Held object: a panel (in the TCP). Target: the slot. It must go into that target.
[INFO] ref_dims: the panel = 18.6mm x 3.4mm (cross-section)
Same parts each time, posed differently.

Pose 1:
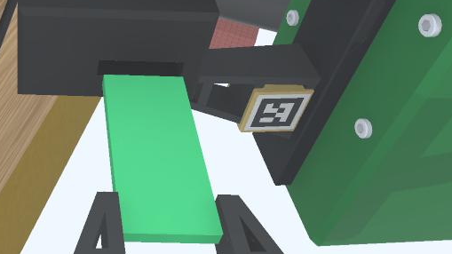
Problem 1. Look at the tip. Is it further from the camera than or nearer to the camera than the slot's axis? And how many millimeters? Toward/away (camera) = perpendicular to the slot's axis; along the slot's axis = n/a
0 mm
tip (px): [142, 80]

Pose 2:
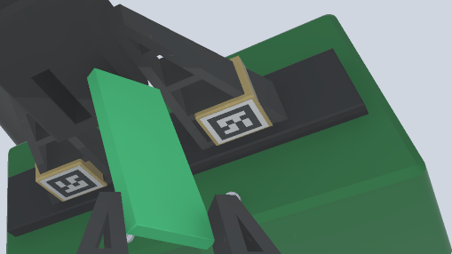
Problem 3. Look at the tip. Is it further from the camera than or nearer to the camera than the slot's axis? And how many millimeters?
5 mm nearer
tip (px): [123, 83]

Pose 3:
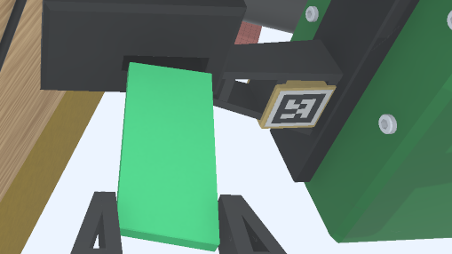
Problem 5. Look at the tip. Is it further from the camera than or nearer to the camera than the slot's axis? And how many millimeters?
2 mm nearer
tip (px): [168, 71]

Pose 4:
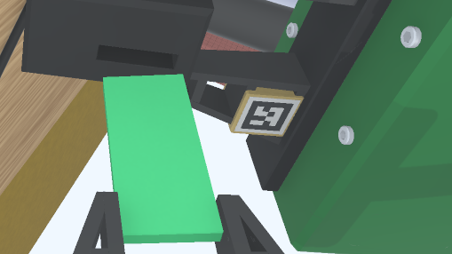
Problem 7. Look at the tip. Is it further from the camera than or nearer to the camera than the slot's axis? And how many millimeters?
4 mm nearer
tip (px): [142, 80]

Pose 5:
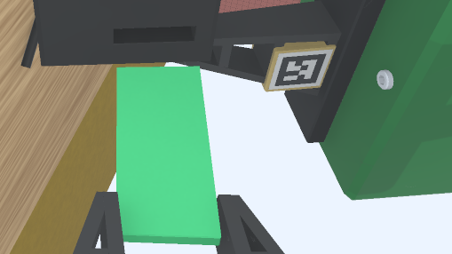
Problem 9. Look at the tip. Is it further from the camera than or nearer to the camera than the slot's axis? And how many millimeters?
2 mm nearer
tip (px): [157, 70]

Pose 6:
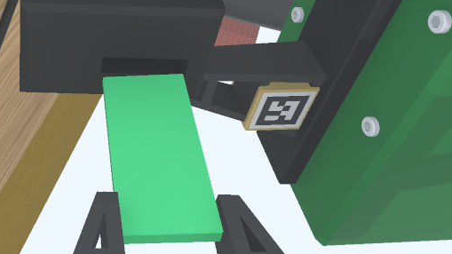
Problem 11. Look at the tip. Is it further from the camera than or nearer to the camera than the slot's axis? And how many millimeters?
2 mm further
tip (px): [142, 79]

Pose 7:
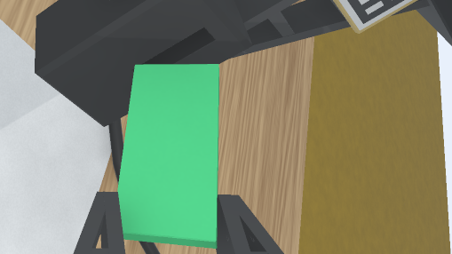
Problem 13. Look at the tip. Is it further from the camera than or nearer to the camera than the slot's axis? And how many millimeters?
2 mm nearer
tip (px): [176, 68]

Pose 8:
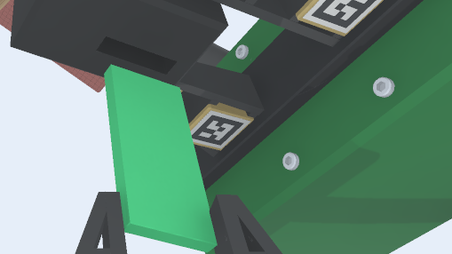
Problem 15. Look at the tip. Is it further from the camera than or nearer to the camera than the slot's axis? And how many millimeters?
1 mm nearer
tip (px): [142, 80]
